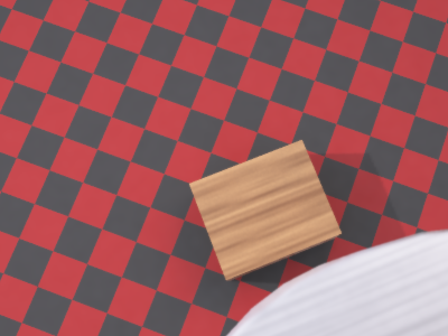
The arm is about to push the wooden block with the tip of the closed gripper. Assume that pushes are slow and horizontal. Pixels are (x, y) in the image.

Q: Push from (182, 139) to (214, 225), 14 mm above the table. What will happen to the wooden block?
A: It slides, and turns counterclockwise by about 35° (seen from above).
